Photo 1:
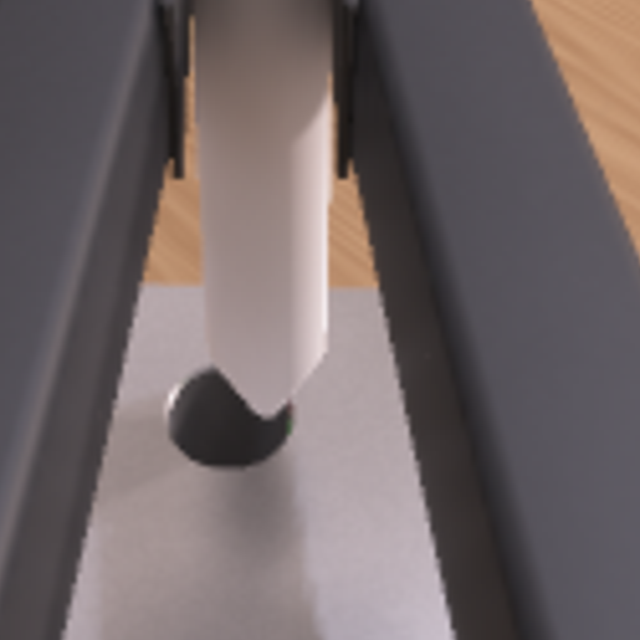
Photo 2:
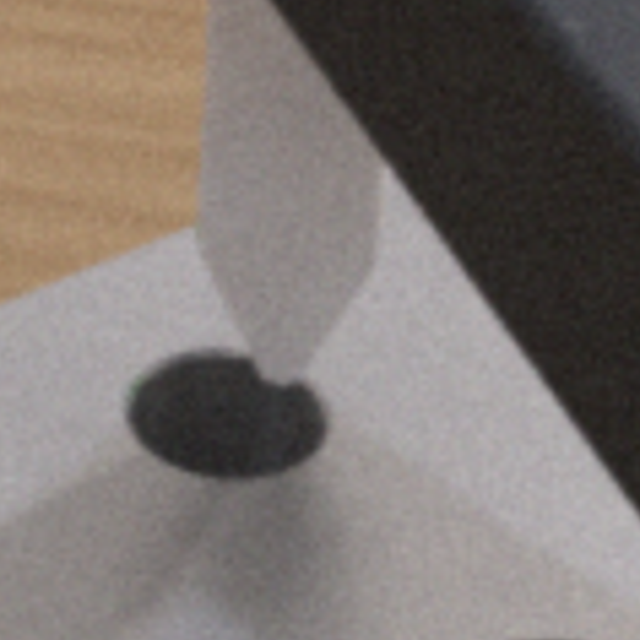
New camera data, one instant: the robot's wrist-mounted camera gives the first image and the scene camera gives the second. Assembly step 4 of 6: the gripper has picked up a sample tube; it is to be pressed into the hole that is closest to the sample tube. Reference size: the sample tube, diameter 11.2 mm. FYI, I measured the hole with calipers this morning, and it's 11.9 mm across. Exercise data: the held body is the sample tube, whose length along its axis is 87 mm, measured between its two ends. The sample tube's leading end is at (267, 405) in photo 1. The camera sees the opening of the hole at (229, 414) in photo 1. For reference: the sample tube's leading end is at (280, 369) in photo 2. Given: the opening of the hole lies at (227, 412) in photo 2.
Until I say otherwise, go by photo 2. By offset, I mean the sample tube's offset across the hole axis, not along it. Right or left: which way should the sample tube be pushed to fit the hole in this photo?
It should be pushed to the left.
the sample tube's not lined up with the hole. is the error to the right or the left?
to the right
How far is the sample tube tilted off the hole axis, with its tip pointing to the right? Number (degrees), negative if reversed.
1
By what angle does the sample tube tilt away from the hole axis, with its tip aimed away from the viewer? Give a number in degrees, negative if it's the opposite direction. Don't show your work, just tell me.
0
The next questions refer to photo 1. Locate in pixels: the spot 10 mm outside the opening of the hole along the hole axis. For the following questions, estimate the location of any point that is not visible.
(228, 349)
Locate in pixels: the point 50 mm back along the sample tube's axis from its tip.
(261, 15)
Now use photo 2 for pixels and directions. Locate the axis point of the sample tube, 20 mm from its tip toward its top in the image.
(297, 110)
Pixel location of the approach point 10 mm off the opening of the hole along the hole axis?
(236, 285)
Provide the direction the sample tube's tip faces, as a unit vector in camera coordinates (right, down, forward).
[0.03, 0.83, 0.56]
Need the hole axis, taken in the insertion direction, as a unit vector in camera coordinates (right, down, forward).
[0.02, 0.83, 0.56]
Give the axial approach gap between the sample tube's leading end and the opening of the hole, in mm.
2.1 mm
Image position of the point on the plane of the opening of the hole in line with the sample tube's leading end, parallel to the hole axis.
(278, 396)
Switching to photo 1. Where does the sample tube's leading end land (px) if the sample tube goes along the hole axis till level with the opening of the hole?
(266, 418)
